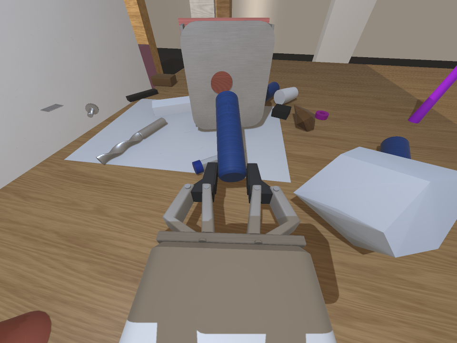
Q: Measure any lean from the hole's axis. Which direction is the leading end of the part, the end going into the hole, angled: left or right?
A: right

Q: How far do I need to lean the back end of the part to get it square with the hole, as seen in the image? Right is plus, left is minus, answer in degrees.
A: 10°

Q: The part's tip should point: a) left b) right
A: a

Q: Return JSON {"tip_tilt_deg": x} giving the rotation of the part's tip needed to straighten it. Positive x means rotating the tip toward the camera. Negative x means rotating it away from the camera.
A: {"tip_tilt_deg": -17}

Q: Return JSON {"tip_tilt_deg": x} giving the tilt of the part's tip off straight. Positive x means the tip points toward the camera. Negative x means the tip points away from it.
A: {"tip_tilt_deg": 17}

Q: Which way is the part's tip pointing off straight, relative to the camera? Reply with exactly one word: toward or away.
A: toward

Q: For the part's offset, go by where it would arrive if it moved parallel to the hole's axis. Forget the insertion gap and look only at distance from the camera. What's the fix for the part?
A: Move it toward the camera.

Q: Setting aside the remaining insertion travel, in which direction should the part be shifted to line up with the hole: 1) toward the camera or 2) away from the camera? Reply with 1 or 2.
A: 1

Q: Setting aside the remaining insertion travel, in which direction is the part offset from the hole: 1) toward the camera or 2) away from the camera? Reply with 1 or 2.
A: 2
